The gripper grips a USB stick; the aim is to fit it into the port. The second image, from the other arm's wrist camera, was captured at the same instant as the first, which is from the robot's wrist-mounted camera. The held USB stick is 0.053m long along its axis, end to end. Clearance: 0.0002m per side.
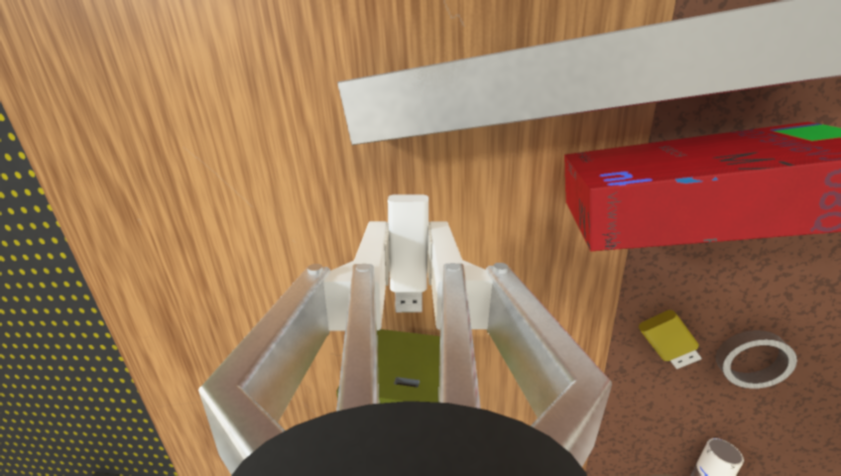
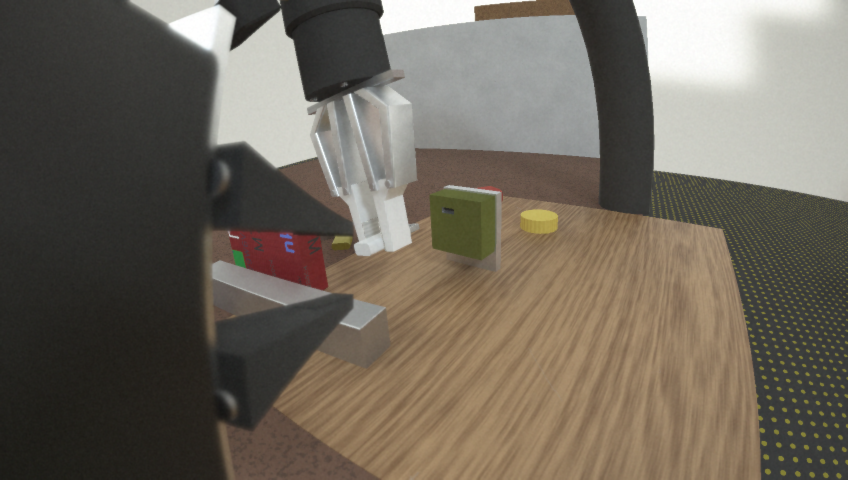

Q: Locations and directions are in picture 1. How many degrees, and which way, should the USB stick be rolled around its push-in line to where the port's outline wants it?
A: 12° clockwise.
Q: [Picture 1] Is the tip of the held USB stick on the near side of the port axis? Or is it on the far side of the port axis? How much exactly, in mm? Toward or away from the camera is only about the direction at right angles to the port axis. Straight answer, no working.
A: far side, 0.5 mm
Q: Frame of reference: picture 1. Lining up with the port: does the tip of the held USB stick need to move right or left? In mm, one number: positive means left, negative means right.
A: 1.1
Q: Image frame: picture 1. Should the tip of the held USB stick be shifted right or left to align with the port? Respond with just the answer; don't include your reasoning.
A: left
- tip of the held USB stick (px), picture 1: (408, 309)
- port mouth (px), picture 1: (406, 382)
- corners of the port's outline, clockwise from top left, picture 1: (395, 376), (419, 380), (418, 387), (393, 384)
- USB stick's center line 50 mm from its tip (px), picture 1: (408, 206)
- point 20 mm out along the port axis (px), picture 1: (406, 351)
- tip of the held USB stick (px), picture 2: (413, 226)
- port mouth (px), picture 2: (447, 210)
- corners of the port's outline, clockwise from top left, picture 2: (441, 207), (453, 209), (453, 214), (441, 212)
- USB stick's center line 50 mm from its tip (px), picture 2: (365, 248)
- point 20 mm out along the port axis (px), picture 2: (433, 217)
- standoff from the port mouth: 43.7 mm
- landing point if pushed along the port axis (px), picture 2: (446, 211)
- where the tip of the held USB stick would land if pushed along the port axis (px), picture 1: (408, 381)
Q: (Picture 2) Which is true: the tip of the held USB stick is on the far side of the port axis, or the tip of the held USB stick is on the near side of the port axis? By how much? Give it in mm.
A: far side, 1.2 mm
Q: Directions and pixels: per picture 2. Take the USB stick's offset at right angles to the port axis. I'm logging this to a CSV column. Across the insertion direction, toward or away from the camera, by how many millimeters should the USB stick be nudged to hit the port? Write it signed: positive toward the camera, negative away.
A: 1.2
